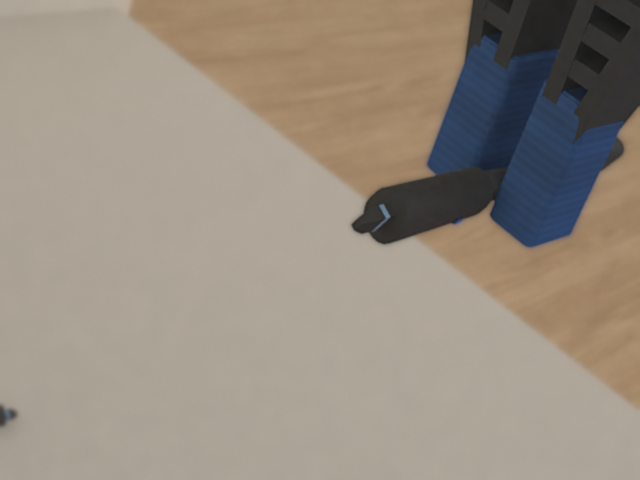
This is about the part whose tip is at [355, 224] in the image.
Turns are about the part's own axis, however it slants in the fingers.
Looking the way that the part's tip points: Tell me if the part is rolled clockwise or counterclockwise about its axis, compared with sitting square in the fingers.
Counterclockwise
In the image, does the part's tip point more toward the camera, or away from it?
Toward
